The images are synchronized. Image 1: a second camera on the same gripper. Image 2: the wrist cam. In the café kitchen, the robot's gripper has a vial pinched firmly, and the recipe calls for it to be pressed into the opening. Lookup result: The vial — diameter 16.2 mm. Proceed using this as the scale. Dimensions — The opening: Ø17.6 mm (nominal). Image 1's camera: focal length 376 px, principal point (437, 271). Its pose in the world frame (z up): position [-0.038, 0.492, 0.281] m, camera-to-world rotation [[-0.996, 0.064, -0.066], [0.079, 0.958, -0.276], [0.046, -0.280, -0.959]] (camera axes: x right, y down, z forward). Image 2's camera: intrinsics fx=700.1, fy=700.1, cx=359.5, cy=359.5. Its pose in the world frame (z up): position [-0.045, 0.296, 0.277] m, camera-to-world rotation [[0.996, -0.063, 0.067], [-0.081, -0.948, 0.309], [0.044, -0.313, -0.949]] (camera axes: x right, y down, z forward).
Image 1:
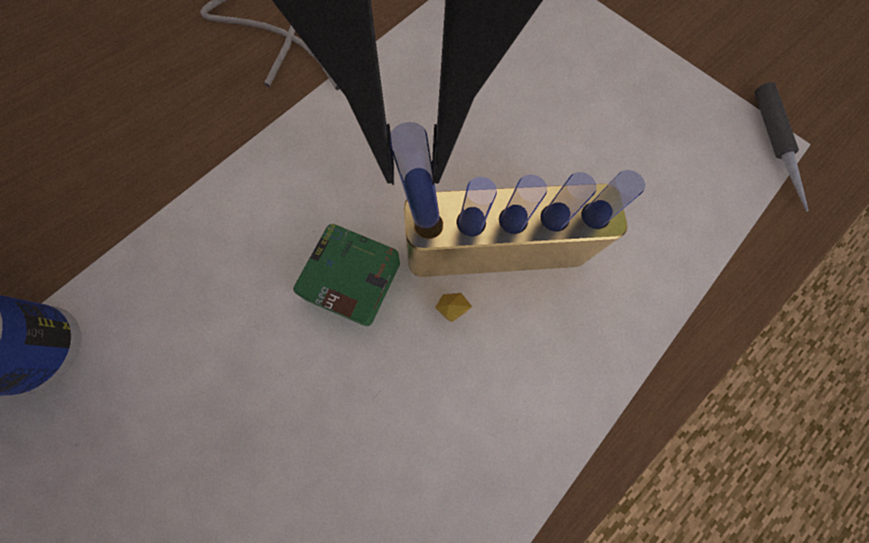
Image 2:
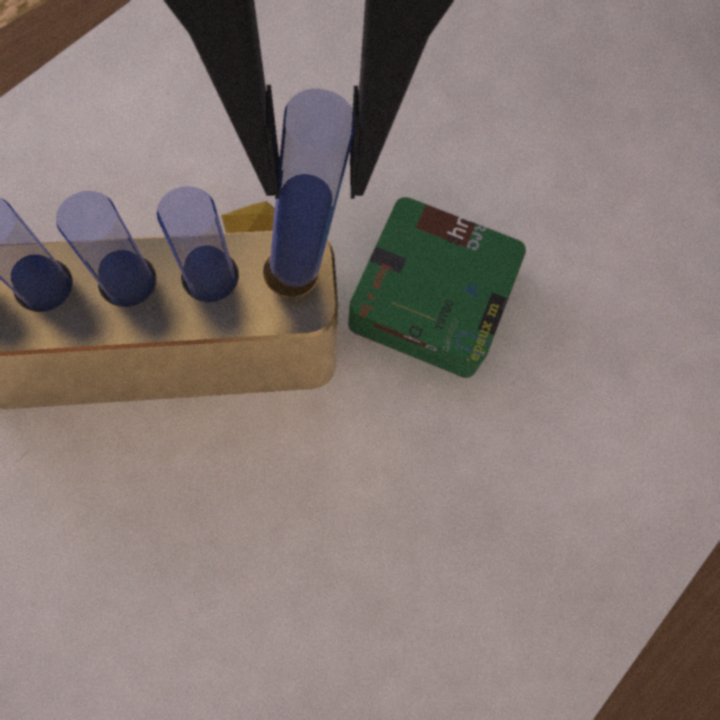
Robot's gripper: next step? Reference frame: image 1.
Tilt the vial's tail end 7 degrees right, pivoting on its tip. Move the vial 2 mm right and 2 mm toward the camera. Then slide it straight in.

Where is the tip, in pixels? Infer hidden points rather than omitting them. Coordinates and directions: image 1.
(426, 216)

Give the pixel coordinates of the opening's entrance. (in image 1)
(428, 224)

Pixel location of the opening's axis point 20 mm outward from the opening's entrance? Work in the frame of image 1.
(429, 211)

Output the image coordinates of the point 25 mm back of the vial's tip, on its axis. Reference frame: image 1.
(421, 196)

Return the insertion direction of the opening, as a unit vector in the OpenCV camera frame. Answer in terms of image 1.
[-0.05, 0.28, 0.96]

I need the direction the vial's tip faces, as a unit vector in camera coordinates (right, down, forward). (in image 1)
[0.07, 0.29, 0.95]

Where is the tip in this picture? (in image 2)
(294, 264)

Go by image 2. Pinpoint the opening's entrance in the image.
(291, 271)

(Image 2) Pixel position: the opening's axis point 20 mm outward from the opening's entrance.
(288, 243)

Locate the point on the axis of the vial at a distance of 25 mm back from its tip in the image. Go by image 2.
(301, 227)

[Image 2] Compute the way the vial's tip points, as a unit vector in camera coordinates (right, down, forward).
[-0.16, 0.30, 0.94]

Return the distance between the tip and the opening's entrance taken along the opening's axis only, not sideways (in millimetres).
9

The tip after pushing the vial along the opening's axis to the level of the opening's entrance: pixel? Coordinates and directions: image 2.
(296, 276)

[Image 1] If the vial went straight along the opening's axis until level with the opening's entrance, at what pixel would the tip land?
(426, 222)

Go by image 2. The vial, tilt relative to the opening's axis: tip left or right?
left

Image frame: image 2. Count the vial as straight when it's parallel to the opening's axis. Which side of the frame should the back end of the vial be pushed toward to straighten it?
Left
